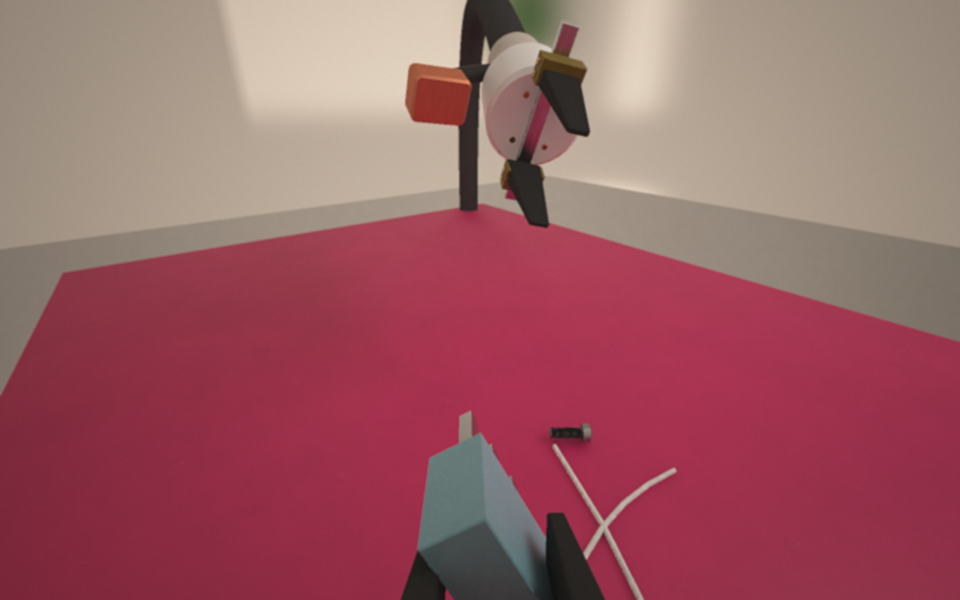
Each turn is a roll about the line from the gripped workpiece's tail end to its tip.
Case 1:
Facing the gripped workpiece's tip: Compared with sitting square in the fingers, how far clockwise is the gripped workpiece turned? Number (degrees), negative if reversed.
28
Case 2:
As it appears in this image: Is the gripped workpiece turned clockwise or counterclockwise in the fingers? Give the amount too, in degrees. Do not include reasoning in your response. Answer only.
counterclockwise, 28 deg
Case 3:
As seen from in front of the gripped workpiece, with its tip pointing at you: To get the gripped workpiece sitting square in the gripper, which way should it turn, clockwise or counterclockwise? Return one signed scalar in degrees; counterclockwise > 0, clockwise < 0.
28
